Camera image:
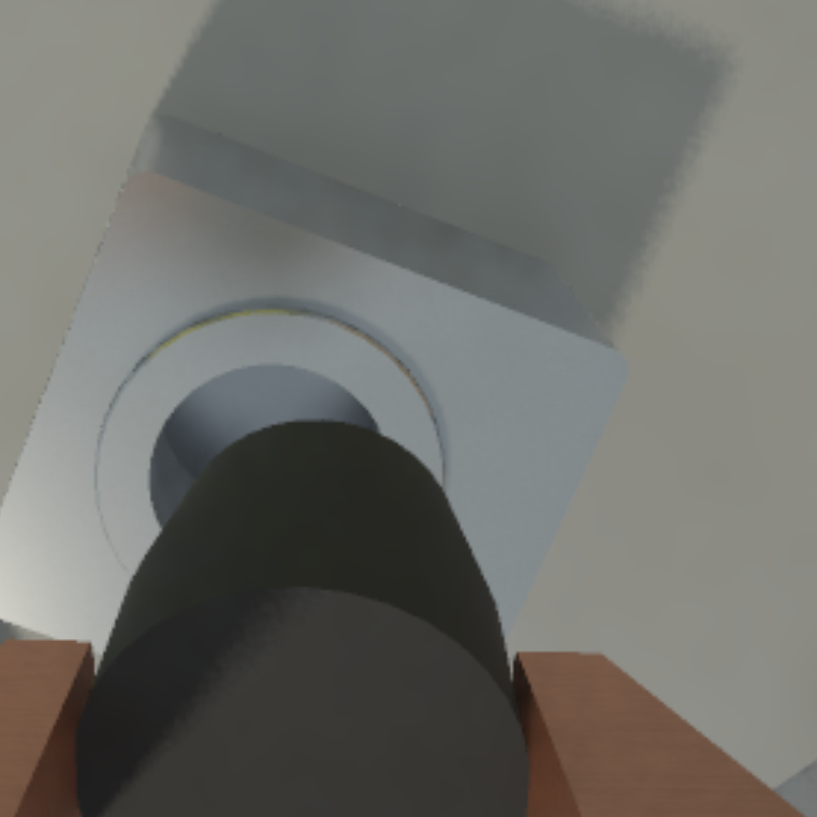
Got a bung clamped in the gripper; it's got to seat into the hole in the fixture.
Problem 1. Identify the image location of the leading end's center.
(317, 543)
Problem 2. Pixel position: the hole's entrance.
(270, 480)
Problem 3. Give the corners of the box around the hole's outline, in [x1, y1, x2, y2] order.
[149, 364, 391, 593]
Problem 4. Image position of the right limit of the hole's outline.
(390, 470)
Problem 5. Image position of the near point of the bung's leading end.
(306, 419)
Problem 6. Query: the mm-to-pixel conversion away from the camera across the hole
7.4
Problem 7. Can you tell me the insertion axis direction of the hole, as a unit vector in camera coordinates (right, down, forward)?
[-0.02, -0.23, 0.97]
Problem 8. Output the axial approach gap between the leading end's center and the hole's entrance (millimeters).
66.4
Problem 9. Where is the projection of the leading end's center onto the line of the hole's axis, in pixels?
(284, 739)
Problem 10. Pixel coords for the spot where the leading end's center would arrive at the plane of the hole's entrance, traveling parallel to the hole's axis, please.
(293, 338)
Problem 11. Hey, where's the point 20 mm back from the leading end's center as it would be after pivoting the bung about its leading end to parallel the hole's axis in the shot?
(329, 645)
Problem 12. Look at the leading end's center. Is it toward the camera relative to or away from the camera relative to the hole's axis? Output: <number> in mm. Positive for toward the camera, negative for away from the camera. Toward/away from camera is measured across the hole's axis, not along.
18.4
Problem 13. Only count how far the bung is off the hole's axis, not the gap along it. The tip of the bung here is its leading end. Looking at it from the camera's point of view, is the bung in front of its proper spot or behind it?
front
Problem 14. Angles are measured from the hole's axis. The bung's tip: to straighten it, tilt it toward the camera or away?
Away, by 9°.
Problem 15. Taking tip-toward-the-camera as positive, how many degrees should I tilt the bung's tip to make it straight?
-9 degrees
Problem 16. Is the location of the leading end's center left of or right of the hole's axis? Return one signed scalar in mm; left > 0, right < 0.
-4.3
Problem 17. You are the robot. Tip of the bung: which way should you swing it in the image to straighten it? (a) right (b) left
b
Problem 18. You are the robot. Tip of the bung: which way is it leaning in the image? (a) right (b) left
a
